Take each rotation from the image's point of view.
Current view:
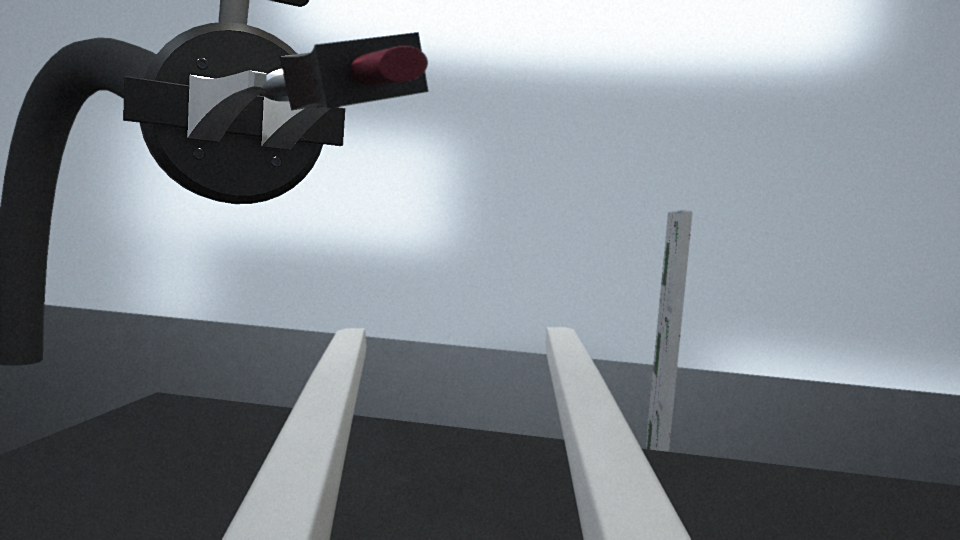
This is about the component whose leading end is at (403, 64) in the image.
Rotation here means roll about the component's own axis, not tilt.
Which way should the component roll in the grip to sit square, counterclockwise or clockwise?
clockwise
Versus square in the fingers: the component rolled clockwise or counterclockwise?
counterclockwise
